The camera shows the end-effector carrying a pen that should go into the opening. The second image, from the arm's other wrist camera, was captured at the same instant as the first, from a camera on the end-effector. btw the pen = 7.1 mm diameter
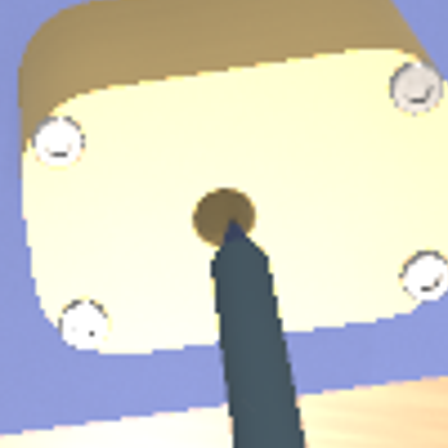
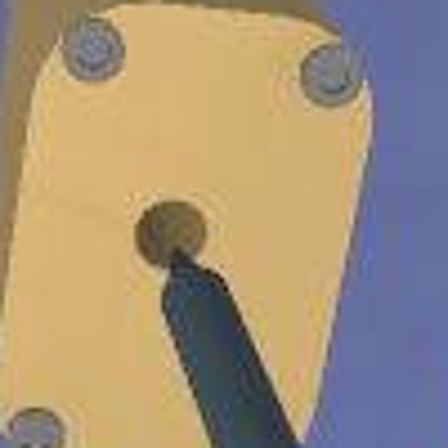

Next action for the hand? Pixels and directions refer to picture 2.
Tilt the pen's back end 2° further from the camera, pivoting on its leading end. Shift the pen 0.9 mm nearer to the camera. Then guide it straight in.
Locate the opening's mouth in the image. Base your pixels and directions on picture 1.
(224, 218)
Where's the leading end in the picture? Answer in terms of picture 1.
(232, 220)
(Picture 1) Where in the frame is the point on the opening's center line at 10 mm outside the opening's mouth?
(232, 247)
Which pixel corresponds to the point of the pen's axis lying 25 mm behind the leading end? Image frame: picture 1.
(245, 296)
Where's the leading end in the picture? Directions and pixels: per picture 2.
(175, 250)
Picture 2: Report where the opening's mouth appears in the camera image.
(171, 235)
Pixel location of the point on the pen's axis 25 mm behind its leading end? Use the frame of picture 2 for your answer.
(207, 330)
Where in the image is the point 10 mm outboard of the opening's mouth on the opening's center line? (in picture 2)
(182, 269)
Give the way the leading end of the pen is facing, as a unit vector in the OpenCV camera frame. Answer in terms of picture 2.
[-0.02, -0.41, 0.91]
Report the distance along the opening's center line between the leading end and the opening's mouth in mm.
1.9 mm
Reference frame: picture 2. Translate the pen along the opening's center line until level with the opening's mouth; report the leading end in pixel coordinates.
(173, 244)
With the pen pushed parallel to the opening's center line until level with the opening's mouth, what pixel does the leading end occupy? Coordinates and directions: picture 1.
(230, 215)
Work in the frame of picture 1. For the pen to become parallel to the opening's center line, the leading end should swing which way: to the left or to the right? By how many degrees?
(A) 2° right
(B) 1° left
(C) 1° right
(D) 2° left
D
